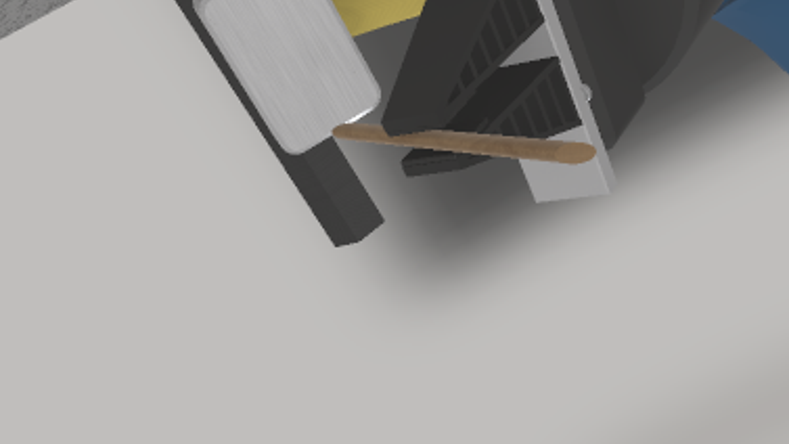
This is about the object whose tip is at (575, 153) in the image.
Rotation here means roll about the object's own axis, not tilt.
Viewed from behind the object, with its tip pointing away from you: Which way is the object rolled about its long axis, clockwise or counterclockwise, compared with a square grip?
Counterclockwise
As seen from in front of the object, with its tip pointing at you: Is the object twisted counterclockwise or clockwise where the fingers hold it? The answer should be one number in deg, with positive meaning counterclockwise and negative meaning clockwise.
-29
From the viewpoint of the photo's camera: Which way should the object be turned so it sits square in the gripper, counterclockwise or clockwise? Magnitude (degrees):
29° counterclockwise
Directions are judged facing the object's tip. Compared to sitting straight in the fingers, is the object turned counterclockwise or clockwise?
Clockwise
